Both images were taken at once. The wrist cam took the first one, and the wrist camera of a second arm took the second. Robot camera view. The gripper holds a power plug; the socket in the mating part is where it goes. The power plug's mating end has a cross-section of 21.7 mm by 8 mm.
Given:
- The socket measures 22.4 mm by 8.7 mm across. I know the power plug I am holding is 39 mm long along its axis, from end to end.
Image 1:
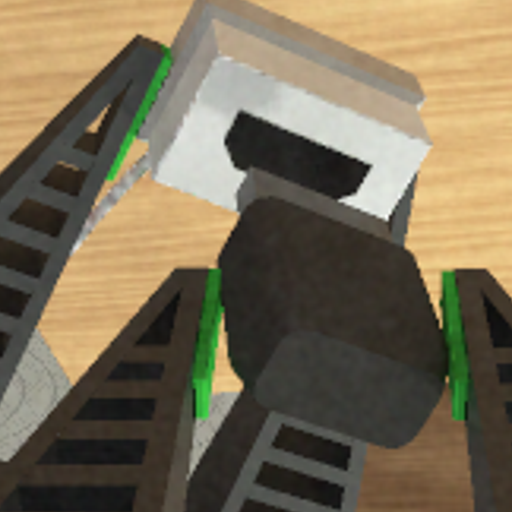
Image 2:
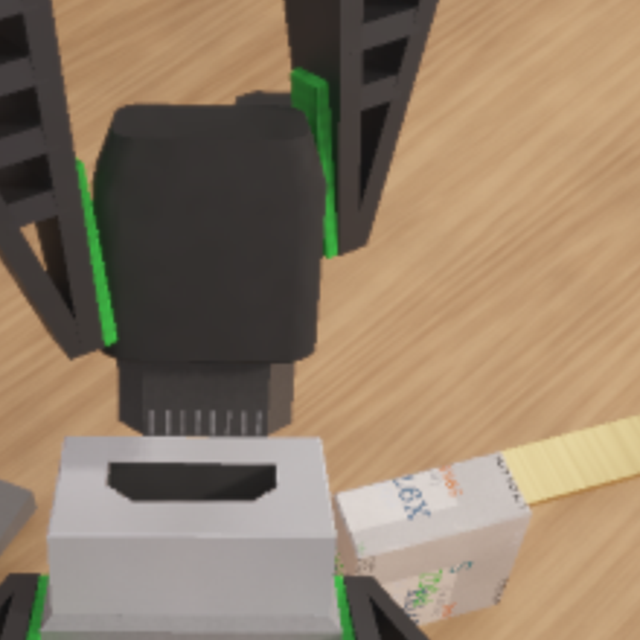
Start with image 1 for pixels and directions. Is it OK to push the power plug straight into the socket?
Not yet. Shift the power plug 0.3 cm nearer to the camera. Then push it straight in.
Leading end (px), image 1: (306, 215)
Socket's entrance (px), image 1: (293, 162)
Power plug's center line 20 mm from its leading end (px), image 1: (326, 296)
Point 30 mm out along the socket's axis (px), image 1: (321, 275)
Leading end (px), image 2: (205, 420)
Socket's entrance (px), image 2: (192, 482)
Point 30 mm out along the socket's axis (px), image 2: (194, 276)
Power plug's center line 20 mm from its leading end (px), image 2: (207, 277)
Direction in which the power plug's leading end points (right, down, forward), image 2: [-0.01, 0.86, 0.51]
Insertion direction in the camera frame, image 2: [-0.01, 0.86, 0.51]
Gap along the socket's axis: 1.1 cm
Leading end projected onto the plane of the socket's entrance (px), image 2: (204, 491)
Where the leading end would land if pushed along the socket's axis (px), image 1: (296, 177)
